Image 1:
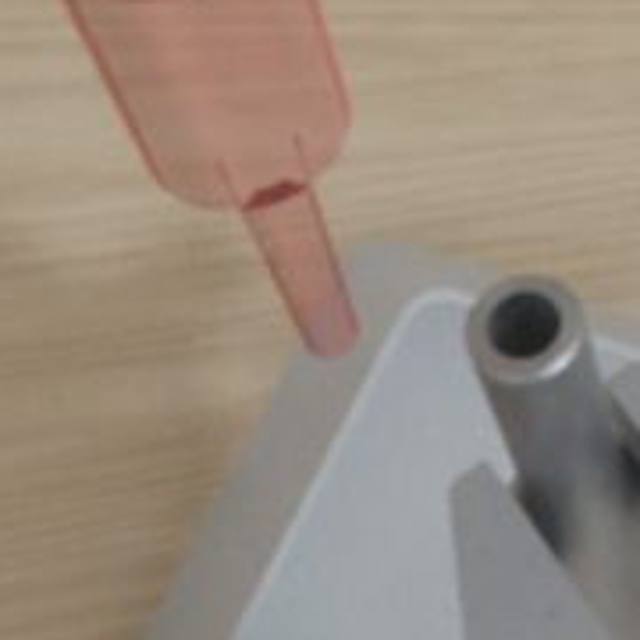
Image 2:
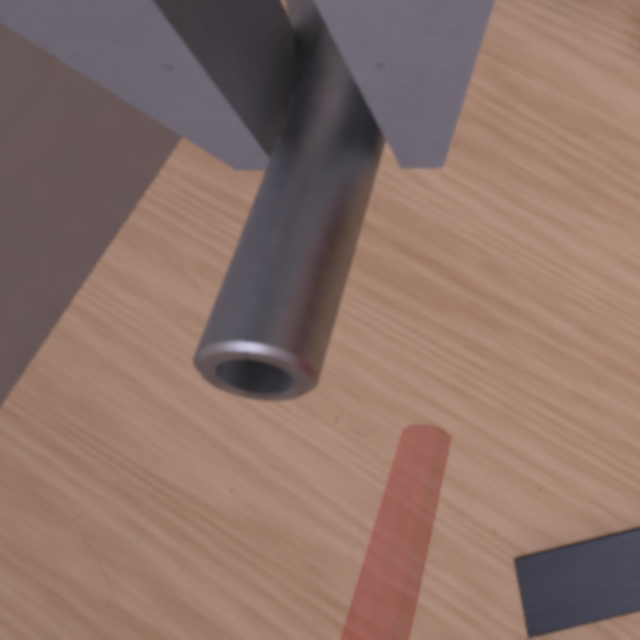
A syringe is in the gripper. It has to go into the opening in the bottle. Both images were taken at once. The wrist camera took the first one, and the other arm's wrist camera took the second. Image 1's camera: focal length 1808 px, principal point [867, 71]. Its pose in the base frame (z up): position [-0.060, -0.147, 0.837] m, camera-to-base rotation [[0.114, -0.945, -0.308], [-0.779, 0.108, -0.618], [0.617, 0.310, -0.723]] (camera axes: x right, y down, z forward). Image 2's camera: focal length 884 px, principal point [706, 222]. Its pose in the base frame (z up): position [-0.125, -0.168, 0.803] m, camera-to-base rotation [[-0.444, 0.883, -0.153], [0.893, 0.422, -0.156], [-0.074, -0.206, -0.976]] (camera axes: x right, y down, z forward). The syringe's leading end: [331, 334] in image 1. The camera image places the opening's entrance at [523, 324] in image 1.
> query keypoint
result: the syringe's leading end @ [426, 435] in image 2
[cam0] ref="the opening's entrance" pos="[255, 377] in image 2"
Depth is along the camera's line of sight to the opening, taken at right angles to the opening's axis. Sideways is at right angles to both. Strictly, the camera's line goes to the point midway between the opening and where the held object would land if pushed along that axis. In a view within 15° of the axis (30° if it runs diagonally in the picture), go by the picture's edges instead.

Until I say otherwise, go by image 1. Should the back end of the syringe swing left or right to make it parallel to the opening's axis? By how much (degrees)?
3° left
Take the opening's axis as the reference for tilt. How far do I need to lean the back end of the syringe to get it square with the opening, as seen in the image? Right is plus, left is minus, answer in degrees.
-3°
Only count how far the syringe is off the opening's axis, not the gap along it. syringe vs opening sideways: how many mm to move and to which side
10.6 mm, right
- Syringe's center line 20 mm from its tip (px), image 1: [263, 165]
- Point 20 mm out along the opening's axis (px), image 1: [468, 158]
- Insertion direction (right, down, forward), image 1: [-0.01, 0.55, 0.83]
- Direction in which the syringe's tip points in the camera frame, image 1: [-0.07, 0.55, 0.83]
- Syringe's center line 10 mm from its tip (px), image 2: [388, 586]
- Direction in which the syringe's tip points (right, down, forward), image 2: [0.03, -0.76, 0.64]
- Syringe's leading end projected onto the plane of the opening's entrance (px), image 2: [430, 414]
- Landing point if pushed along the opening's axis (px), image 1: [337, 344]
